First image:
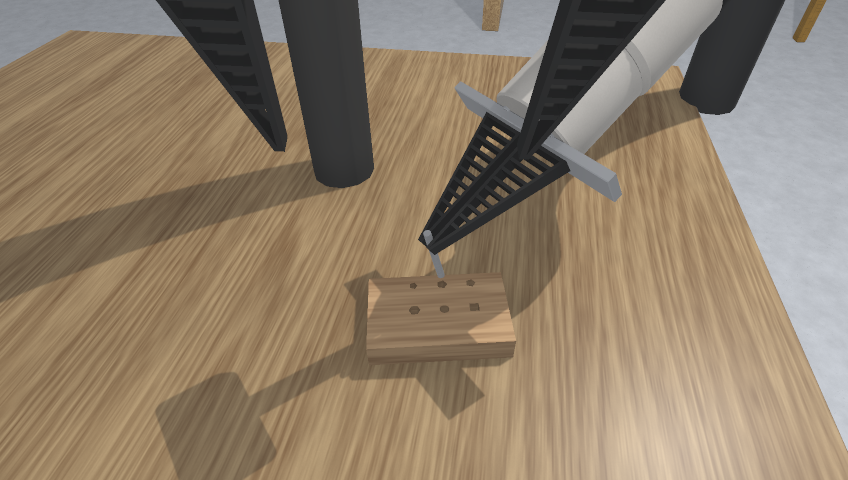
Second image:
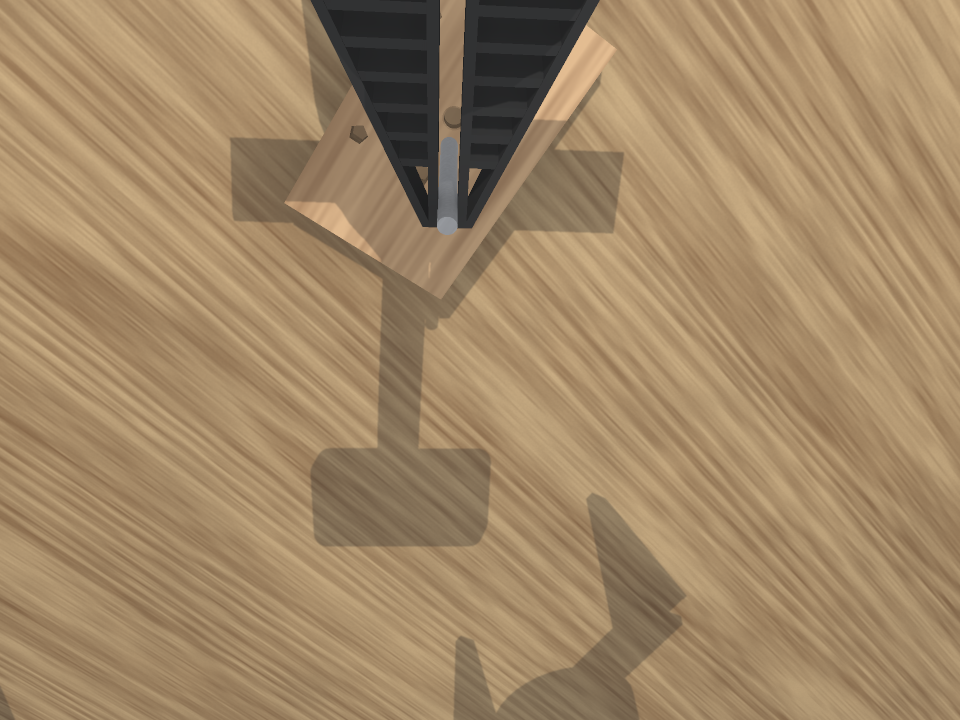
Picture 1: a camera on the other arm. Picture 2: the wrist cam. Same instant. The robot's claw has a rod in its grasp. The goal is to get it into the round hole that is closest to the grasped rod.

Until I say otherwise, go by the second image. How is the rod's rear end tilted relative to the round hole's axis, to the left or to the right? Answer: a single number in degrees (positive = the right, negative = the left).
-1
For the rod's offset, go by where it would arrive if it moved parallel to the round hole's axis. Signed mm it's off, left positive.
1.4 mm
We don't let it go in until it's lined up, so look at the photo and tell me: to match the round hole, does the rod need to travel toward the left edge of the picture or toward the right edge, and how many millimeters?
Toward the right edge, 1.4 mm
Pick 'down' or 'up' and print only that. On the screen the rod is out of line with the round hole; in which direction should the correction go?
up
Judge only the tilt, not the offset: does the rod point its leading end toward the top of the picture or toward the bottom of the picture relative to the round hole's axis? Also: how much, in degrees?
up, 14°
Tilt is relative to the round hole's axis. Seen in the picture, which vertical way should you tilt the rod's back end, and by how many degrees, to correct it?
Up, 14°
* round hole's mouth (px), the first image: (444, 308)
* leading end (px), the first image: (441, 275)
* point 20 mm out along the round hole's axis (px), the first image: (444, 288)
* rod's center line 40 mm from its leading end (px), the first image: (427, 235)
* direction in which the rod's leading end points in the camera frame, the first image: [0.21, 0.61, 0.77]
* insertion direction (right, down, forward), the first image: [0.02, 0.72, 0.69]
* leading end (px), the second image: (449, 145)
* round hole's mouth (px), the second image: (454, 118)
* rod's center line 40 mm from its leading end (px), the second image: (447, 220)
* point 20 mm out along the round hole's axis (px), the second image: (454, 128)
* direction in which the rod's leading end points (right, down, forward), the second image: [-0.02, -0.63, 0.77]
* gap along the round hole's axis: 33.3 mm
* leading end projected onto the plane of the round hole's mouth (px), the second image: (449, 125)
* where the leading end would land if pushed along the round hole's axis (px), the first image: (440, 308)
